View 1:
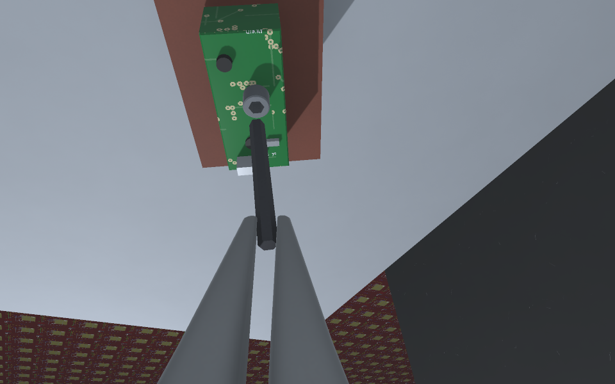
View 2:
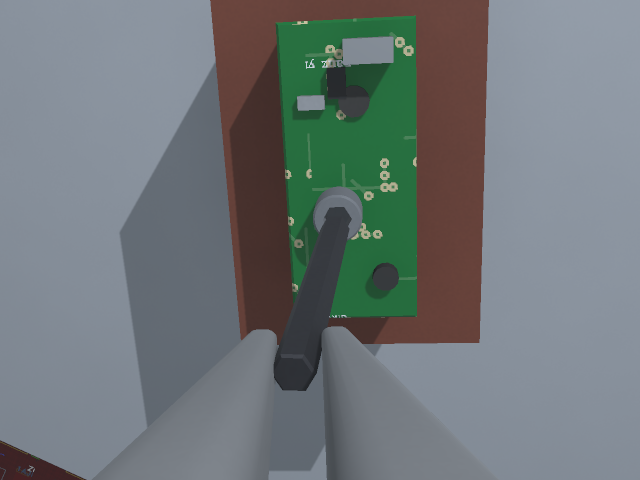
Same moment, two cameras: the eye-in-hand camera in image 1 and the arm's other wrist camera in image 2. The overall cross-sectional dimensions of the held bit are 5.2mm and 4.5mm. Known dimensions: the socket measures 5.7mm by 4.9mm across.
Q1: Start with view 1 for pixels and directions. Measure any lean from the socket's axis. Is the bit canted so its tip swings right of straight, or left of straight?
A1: Left
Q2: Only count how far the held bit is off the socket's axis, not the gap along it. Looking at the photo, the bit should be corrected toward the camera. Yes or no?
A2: Yes
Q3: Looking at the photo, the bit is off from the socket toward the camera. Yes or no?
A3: No
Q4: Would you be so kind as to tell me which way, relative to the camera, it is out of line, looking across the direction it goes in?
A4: Away from the camera
